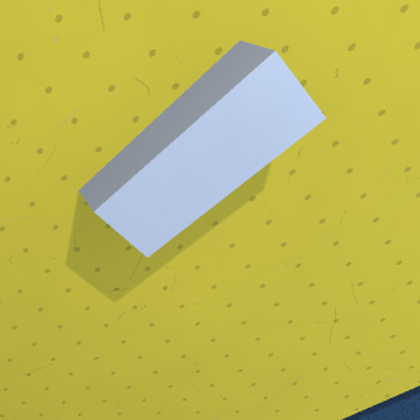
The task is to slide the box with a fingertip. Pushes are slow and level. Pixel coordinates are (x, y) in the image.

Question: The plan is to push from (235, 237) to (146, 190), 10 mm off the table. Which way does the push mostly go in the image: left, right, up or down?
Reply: left

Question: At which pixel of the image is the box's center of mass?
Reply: (189, 157)

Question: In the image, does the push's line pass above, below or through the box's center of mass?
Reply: Below it

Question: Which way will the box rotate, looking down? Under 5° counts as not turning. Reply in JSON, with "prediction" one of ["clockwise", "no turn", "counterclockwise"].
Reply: {"prediction": "clockwise"}
